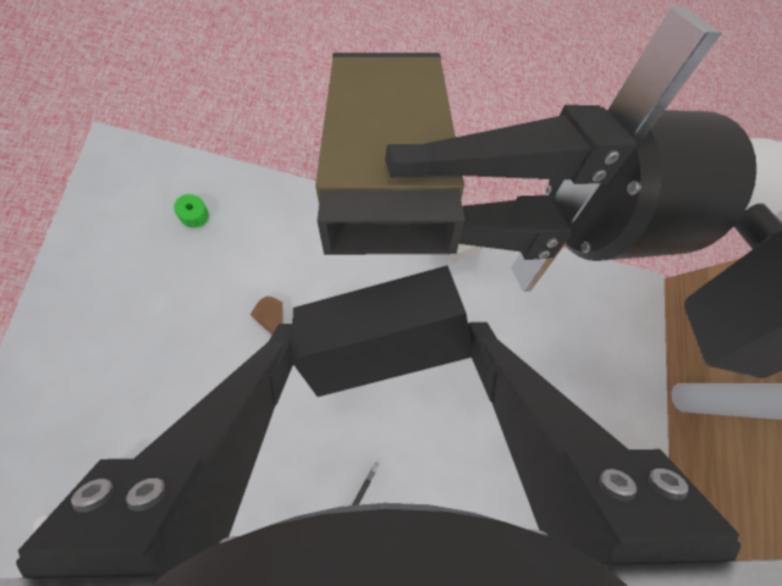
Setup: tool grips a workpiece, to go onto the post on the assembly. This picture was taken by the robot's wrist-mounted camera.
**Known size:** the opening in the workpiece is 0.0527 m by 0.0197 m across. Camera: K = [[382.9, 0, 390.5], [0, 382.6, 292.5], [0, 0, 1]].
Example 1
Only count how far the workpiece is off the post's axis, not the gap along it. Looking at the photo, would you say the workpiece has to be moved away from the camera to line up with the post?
No

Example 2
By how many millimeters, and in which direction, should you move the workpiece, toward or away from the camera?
16.4 mm toward the camera

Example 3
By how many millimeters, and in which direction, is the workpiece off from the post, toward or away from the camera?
16.4 mm away from the camera

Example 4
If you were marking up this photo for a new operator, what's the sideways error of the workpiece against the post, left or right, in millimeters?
Left, 5.1 mm

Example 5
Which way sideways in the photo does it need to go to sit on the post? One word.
right

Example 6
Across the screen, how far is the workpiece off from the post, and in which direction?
5.1 mm to the left

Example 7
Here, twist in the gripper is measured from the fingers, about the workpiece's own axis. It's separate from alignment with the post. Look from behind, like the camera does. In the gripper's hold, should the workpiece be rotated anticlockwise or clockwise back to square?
It should be rotated clockwise by 14 degrees.

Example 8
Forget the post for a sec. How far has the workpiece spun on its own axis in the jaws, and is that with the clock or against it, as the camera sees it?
14 degrees against the clock

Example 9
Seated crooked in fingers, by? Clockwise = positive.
-14°

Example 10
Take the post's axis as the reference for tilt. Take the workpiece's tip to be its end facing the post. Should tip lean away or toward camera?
toward

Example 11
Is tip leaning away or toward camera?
away

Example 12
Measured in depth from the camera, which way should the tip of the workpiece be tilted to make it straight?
Toward the camera

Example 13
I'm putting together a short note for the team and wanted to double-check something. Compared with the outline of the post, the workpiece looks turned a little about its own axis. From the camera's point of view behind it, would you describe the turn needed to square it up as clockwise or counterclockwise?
Clockwise

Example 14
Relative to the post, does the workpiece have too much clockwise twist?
No.

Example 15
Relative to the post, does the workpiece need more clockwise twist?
Yes.

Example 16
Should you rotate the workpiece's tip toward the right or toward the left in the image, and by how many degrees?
Toward the right, 7°
